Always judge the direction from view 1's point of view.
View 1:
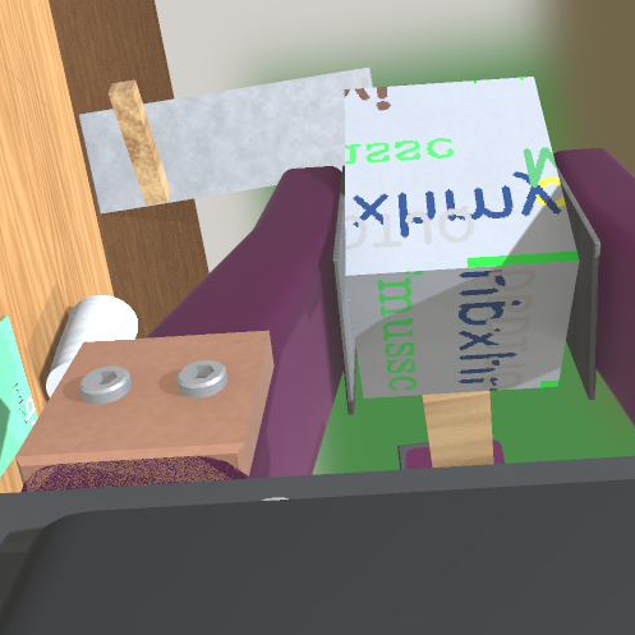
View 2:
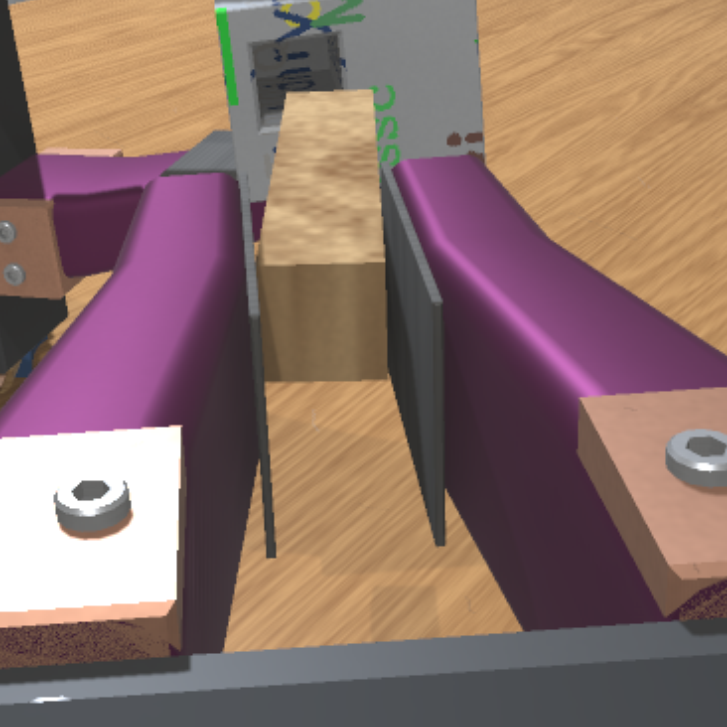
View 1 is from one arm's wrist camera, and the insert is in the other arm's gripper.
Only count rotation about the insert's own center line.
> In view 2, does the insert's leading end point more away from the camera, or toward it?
Away
